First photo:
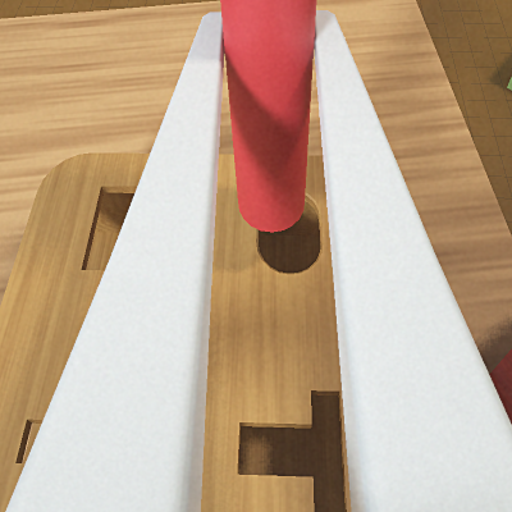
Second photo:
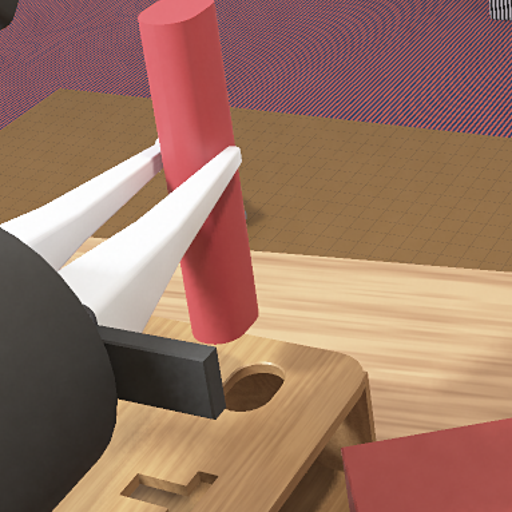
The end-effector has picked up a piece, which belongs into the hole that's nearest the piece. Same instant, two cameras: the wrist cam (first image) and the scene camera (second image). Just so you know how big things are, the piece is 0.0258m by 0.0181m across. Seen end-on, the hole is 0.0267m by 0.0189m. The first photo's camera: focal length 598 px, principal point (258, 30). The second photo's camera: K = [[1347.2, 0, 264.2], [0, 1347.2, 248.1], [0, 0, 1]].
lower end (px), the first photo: (271, 188)
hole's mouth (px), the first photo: (289, 229)
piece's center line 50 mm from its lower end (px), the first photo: (269, 65)
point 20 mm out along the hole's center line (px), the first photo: (290, 196)
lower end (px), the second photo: (225, 322)
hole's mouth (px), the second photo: (251, 386)
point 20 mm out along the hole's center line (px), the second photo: (242, 336)
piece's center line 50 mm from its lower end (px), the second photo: (204, 185)
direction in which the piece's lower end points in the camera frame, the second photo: [0.12, 0.87, 0.48]
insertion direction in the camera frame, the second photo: [0.14, 0.85, 0.51]
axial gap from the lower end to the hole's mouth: 24.7 mm
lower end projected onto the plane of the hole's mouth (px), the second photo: (237, 383)
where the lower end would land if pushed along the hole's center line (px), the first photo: (272, 229)
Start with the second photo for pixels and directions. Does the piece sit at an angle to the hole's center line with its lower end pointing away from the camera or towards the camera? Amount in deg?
towards, 1.4 degrees
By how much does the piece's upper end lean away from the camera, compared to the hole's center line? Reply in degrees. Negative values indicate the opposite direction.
1.4
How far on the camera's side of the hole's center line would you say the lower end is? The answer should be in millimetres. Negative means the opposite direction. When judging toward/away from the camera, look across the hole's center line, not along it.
-2.9
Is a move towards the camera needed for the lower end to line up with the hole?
yes
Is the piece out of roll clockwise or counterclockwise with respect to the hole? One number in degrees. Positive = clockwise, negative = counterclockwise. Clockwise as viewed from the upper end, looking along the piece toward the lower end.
-1.7
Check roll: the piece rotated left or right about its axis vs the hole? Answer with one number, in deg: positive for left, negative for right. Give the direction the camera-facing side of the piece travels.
-1.7
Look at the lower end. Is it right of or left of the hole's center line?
left
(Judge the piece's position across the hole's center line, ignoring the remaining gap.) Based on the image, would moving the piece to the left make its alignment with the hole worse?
Yes
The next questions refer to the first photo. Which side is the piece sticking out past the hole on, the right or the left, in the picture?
left
